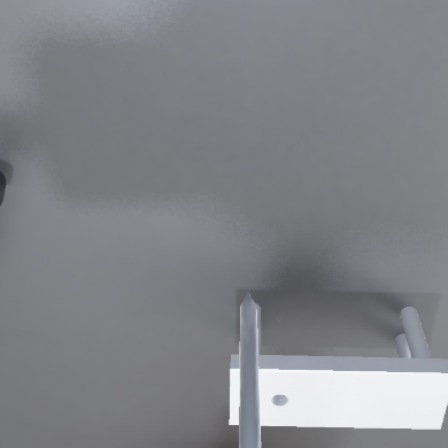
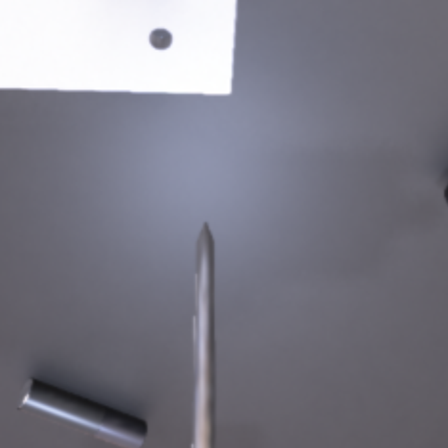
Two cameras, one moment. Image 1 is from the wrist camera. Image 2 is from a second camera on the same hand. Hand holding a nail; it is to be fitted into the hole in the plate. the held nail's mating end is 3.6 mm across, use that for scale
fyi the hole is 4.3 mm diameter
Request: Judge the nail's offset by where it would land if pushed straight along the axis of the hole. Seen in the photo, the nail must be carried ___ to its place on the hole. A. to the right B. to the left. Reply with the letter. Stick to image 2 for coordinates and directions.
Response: B
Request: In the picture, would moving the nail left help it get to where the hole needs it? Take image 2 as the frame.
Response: Yes
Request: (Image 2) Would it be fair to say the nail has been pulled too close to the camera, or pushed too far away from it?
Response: pushed
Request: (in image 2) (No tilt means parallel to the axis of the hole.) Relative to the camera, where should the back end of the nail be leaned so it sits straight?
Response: Toward the camera
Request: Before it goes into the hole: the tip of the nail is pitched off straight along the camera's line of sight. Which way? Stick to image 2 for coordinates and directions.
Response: Toward the lens
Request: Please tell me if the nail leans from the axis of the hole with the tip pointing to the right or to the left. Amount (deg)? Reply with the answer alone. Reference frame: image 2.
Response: Right, 0.4 degrees
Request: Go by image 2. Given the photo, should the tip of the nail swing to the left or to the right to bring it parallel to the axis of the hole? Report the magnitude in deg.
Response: Left, 0.4 degrees
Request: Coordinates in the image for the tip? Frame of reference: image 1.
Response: (248, 293)
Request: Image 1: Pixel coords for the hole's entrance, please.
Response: (279, 400)
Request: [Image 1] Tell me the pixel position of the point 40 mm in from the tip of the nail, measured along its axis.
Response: (249, 432)
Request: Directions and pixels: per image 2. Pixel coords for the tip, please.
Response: (205, 222)
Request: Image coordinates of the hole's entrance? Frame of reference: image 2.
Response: (160, 39)
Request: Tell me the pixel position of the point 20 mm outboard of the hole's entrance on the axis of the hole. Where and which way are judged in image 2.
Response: (154, 99)
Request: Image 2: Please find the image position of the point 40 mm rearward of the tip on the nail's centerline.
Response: (203, 409)
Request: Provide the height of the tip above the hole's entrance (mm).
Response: 3.6 mm
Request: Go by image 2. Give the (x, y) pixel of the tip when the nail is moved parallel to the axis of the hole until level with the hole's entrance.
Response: (205, 211)
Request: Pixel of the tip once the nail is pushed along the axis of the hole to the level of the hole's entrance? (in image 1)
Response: (248, 282)
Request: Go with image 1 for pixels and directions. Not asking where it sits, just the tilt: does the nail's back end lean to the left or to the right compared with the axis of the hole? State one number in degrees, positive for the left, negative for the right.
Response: -0.9
